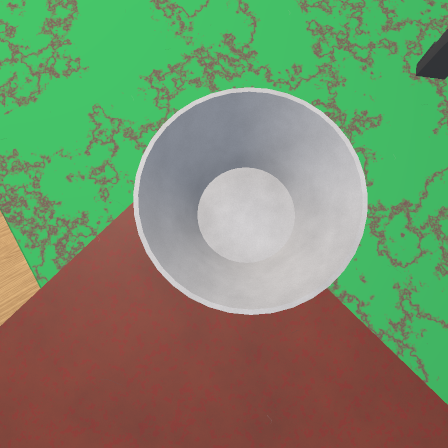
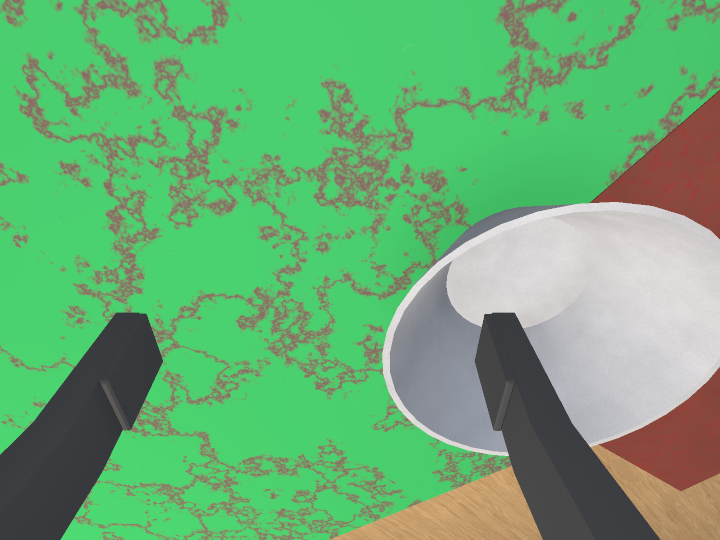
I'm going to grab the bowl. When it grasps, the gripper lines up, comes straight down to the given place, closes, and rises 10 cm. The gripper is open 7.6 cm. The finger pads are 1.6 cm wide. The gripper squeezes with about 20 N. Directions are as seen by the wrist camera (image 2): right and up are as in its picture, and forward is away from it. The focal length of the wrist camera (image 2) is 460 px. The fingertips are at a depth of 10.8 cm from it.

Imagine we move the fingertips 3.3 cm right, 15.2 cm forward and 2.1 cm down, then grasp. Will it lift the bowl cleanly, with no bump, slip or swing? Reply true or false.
false

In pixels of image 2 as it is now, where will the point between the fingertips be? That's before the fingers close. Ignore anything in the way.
(400, 335)
